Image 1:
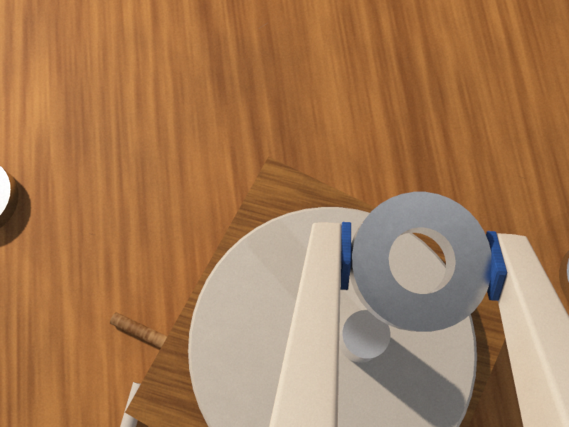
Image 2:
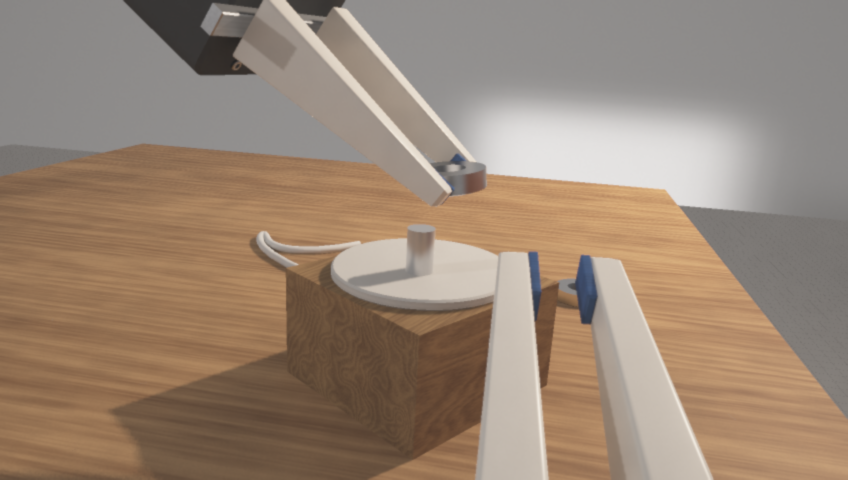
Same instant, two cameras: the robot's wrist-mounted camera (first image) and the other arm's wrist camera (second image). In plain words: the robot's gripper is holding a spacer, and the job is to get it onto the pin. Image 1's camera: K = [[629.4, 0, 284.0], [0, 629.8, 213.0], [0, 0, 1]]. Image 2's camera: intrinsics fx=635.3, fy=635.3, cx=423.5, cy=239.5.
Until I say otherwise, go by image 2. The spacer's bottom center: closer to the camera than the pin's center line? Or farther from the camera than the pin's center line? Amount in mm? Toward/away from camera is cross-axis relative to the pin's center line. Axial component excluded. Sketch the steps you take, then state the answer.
Bottom at (449,187), pin at (421,228)
Gap along the axis ≈ 21.7 mm
Pushed straight on, it lands at (445,238)
Its miss has a component of 8.8 px closer to the camera
Scale that way ≈ 0.67 px/mm
Offset = 8.8 / 0.67 = 13.1 mm
=> 13.1 mm closer
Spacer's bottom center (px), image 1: (414,263)
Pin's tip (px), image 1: (366,333)
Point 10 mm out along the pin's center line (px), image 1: (370,329)
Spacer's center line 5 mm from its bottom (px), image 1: (419,261)
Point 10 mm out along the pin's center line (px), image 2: (422,206)
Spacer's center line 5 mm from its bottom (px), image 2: (448,175)
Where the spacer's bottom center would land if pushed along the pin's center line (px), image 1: (400,280)

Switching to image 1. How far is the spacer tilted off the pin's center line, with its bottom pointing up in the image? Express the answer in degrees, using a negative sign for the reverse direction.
6

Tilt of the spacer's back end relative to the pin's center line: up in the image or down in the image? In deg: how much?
6° down
